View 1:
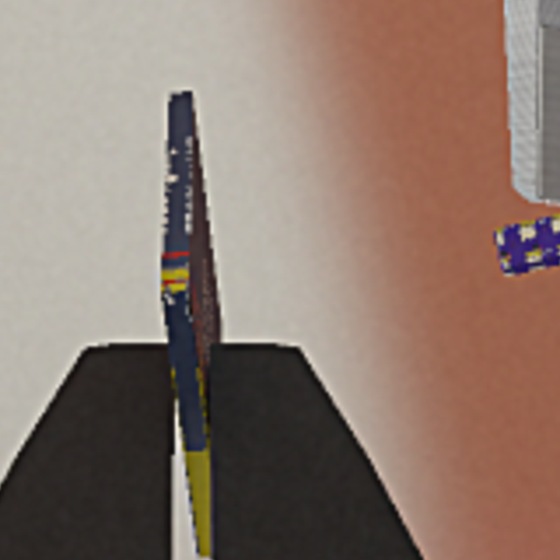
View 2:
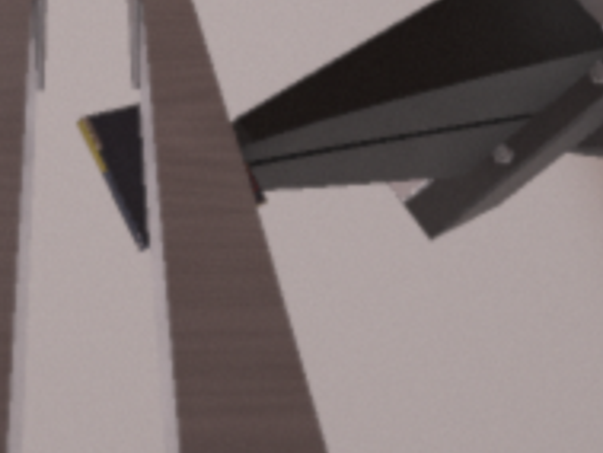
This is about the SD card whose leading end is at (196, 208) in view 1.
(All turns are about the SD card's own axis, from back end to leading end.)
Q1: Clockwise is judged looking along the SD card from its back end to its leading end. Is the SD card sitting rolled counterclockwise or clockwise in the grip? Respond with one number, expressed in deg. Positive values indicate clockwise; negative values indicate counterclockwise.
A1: -7
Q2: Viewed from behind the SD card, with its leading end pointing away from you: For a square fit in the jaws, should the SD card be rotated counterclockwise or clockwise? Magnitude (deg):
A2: Clockwise, 7°
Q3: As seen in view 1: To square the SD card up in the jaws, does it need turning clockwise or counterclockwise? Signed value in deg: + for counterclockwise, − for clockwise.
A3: -7
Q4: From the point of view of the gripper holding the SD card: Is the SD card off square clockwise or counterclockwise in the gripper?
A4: Counterclockwise
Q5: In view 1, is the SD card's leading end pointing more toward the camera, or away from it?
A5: Away
